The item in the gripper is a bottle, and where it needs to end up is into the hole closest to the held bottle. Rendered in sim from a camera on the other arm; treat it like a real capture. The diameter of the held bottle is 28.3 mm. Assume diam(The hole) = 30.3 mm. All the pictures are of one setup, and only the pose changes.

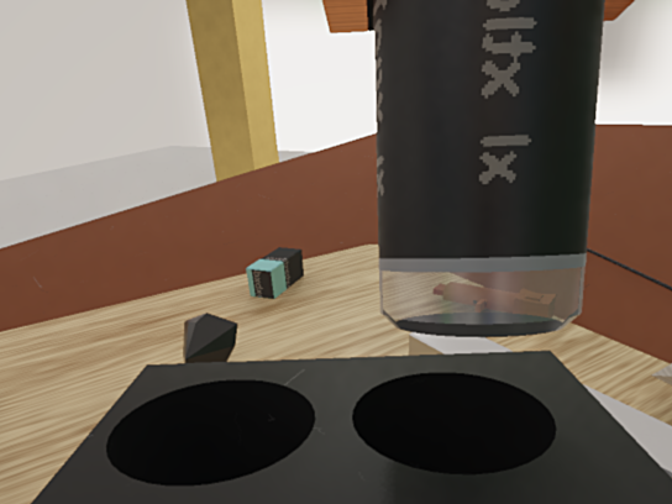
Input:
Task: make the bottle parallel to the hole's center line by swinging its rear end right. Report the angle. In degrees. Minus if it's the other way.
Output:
+3

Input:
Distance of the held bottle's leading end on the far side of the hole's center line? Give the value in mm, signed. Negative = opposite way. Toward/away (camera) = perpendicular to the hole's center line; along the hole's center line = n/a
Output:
+3.9

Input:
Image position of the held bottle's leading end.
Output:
[476, 323]

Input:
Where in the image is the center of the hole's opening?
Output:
[451, 414]

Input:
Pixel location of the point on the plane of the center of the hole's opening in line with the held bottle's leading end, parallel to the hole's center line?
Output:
[470, 403]

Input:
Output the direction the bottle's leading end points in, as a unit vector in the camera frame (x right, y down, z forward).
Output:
[0.03, 0.97, 0.24]

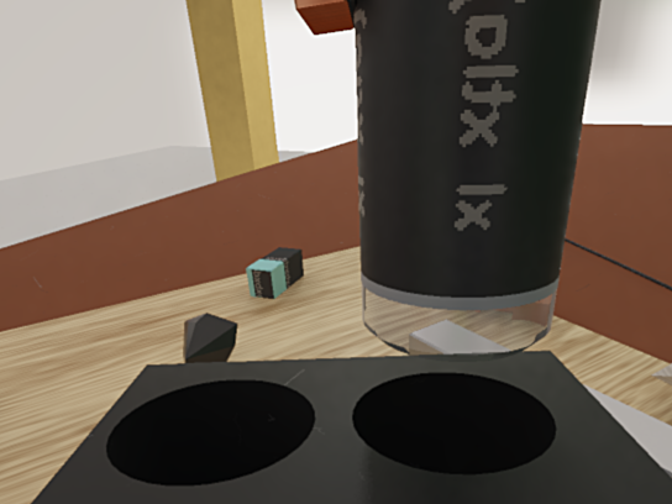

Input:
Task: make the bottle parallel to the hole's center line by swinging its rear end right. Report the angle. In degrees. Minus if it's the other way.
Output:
0

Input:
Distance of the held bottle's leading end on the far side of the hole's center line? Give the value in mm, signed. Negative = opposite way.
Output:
+7.0

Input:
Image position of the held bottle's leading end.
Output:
[453, 328]

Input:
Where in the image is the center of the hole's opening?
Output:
[451, 414]

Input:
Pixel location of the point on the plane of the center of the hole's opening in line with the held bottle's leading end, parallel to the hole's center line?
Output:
[449, 393]

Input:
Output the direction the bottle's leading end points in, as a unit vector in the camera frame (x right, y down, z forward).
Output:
[0.03, 0.89, 0.45]

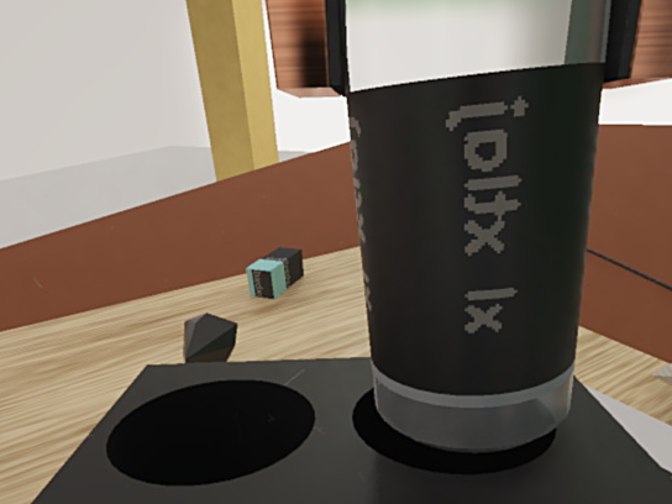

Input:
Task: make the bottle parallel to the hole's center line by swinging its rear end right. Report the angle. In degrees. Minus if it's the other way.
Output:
+4

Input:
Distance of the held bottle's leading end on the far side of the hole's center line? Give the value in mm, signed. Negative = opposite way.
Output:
+1.0

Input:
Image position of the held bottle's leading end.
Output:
[469, 404]

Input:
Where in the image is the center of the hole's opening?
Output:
[451, 414]

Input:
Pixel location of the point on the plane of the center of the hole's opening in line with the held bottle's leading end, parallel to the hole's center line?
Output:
[468, 412]

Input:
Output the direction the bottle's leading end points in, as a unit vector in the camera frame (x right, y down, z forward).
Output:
[0.10, 0.89, 0.45]
